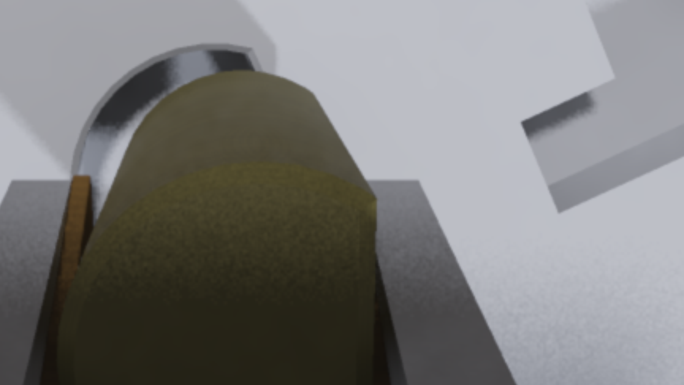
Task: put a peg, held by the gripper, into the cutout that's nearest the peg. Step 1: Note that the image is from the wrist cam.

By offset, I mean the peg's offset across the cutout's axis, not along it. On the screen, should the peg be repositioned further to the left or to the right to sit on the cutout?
It should be repositioned further to the left.

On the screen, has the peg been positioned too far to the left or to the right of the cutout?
It has been positioned too far to the right.

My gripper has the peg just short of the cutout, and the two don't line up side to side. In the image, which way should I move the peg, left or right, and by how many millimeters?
Left, 2.7 mm

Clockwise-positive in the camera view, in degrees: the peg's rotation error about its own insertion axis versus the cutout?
25°

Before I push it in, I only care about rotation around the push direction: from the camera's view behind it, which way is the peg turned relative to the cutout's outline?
Clockwise

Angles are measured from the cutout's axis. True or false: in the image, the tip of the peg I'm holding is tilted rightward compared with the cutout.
True

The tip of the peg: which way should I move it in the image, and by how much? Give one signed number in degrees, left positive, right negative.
2°
